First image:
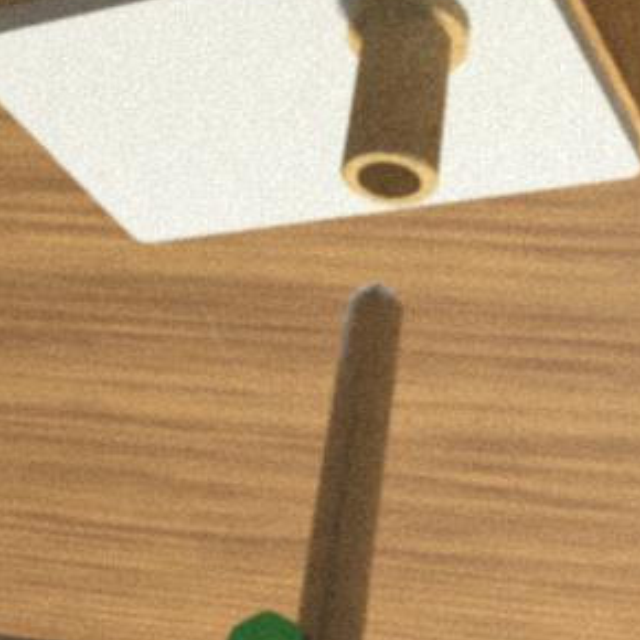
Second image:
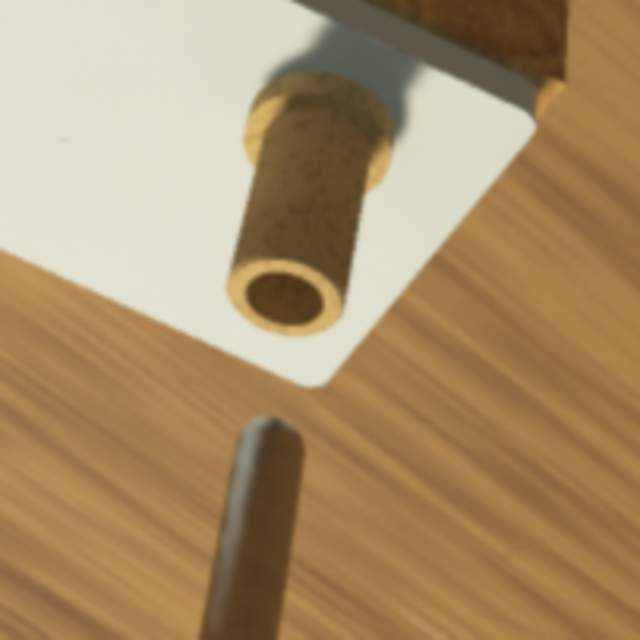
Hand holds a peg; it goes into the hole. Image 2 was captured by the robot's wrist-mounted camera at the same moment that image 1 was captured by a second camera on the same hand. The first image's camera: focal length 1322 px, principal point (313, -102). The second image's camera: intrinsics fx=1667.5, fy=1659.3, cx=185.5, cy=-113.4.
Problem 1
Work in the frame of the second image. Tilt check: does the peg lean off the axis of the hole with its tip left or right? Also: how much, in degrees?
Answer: 1.5° left
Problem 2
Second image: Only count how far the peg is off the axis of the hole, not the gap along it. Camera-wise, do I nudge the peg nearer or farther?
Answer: farther
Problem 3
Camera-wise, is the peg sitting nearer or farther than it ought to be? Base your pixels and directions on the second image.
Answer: nearer
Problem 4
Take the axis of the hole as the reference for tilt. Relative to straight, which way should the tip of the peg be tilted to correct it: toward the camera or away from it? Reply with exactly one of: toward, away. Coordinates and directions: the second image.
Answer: toward
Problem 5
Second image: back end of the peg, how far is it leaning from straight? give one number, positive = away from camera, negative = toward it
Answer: -2.1°
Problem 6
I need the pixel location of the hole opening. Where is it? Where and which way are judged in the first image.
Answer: (388, 180)
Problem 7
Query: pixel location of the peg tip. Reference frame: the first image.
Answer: (378, 288)
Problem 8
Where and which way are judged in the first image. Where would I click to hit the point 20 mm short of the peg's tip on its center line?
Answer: (351, 478)
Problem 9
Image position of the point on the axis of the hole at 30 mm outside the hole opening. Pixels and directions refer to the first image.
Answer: (353, 445)
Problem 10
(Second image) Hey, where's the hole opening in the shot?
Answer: (284, 299)
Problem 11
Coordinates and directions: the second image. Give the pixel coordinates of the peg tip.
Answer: (274, 424)
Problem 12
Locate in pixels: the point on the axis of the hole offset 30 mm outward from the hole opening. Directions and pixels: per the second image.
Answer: (221, 594)
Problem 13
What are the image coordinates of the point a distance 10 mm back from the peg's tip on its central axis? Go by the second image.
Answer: (257, 525)
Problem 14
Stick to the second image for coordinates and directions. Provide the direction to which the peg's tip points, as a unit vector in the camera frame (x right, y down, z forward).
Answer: [0.18, -0.54, 0.82]
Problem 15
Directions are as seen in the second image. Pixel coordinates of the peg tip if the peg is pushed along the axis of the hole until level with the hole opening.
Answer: (300, 296)
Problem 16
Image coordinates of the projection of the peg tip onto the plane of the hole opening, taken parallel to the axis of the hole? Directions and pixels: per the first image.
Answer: (393, 173)
